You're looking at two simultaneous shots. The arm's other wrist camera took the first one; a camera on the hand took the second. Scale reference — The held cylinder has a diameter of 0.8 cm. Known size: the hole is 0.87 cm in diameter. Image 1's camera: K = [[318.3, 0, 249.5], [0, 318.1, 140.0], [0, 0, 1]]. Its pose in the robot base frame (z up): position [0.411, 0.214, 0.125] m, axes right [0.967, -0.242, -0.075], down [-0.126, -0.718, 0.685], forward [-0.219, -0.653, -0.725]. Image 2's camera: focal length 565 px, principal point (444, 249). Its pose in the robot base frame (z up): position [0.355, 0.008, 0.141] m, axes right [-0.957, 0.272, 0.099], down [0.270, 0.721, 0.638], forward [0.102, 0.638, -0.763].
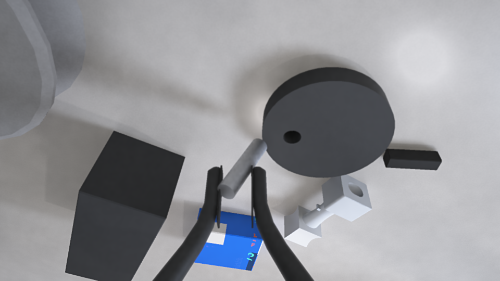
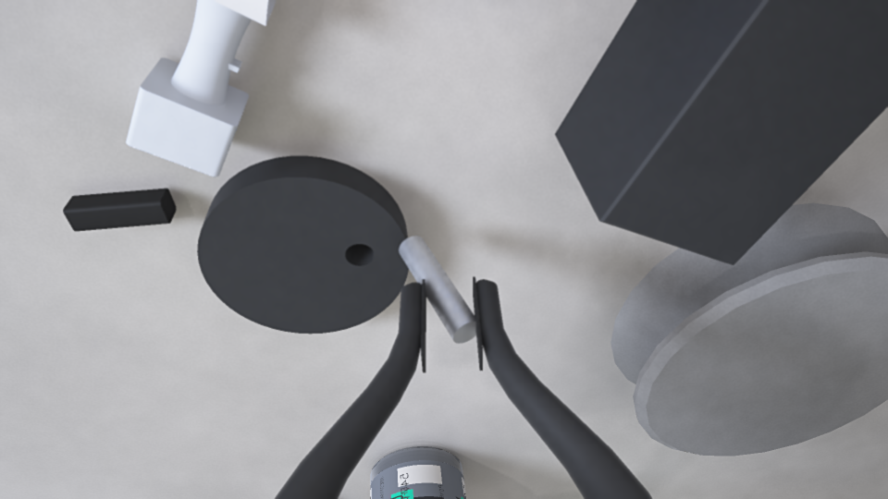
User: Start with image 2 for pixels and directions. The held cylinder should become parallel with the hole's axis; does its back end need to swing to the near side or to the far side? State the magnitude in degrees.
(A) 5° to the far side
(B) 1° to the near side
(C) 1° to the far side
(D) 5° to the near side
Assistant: D
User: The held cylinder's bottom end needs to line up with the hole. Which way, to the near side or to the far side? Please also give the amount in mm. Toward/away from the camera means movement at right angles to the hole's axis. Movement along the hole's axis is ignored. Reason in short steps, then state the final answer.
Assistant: Image 2: tip at (411, 246), hole at (359, 255)
Image 1: tip at (259, 145), hole at (292, 137)
Let g be the gap along the axis, d the offset away from image 2's camera, and s the offset to the right in image 2
s ≈ 15.2 mm
In image 2 it looks -2.8 mm out along the axis: 0.65 g + 0.76 d - 0.05 s = -2.8
In image 1 it looks 3.4 mm out along the axis: 0.68 g - 0.72 d - 0.14 s = 3.4
Solving: g = 2.8 mm, d = -5.1 mm
=> Far side, 5.1 mm
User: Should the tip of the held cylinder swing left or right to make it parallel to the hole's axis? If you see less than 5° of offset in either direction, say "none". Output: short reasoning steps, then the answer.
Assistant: Tip at (411, 246)
30 mm back along its center line: (459, 320)
If it were straight, that would be at (418, 322)
The difference has a component of 42.2 px right
At about 3.91 px/mm, that's 42.2 / 3.91 = 10.8 mm
Its back end leans asin(10.8 / 30) = 21° that way, so its tip points left
=> Right
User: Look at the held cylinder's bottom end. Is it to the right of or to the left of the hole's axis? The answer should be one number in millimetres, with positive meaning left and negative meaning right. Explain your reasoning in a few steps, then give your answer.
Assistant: Tip at (411, 246), hole at (359, 255)
Gap along the axis ≈ 2.8 mm
Pushed straight in, it lands at (410, 240)
Its miss has a component of 51.7 px right
Scale that way ≈ 3.39 px/mm
Offset = 51.7 / 3.39 = 15.3 mm
=> -15.3
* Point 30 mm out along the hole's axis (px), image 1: (293, 186)
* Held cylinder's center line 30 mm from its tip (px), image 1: (230, 185)
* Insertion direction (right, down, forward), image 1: [0.07, -0.69, 0.72]
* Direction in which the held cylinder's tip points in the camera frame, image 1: [0.42, -0.55, 0.72]
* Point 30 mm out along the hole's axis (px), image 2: (357, 330)
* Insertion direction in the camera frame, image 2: [-0.10, -0.64, 0.76]
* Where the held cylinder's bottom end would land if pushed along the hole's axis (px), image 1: (259, 141)
